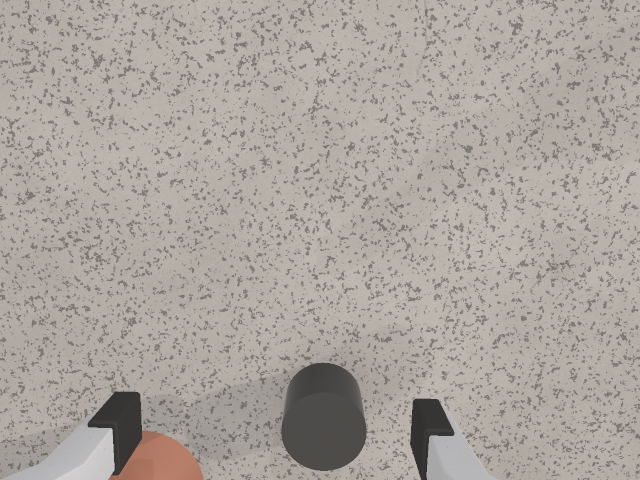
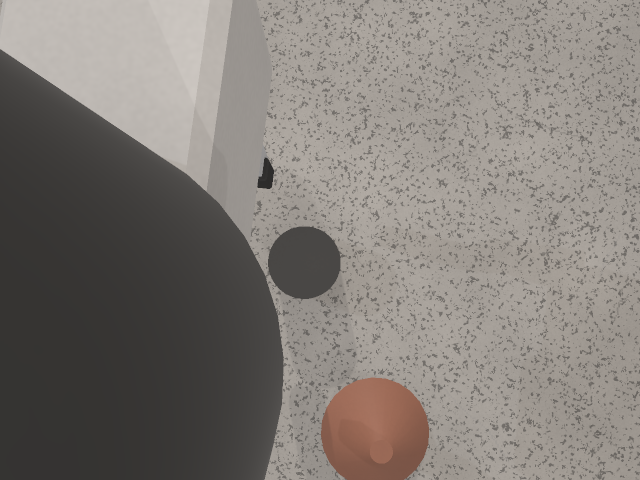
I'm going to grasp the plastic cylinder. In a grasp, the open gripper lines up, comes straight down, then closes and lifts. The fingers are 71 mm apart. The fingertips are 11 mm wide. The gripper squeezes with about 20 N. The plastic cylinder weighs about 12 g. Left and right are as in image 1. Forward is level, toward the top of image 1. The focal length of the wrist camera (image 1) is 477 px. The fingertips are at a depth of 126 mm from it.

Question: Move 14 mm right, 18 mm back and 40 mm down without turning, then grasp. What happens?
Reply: It's held firmly, and lifts cleanly.

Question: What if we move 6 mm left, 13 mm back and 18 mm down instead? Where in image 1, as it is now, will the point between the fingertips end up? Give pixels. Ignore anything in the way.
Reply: (264, 425)

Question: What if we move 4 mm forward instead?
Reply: (276, 403)
